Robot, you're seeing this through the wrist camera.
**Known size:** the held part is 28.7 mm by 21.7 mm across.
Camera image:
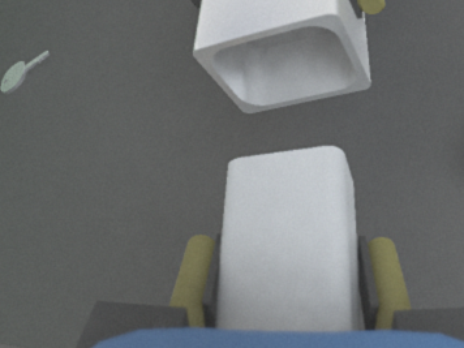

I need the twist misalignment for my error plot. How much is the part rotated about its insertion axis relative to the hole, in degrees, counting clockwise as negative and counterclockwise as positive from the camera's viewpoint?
-7°
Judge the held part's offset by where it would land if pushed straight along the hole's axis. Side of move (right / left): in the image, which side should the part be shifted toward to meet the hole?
Left
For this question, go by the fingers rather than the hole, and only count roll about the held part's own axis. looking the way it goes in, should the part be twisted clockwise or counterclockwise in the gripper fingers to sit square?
clockwise
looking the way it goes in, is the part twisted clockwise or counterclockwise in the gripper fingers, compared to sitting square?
counterclockwise
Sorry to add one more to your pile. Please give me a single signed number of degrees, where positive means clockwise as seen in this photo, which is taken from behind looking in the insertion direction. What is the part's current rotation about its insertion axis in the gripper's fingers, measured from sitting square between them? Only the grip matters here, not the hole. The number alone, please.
-15
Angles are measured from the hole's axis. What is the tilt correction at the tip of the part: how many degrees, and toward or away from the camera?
6° toward the camera
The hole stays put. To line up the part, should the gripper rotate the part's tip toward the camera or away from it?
Rotate the tip 6° toward the camera.
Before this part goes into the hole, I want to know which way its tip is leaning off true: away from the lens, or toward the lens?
Away from the lens
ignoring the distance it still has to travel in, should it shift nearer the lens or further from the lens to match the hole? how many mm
nearer the lens, 6.2 mm
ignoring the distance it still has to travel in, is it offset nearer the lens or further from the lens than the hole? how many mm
further from the lens, 6.2 mm
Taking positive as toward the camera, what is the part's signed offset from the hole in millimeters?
-6.2 mm
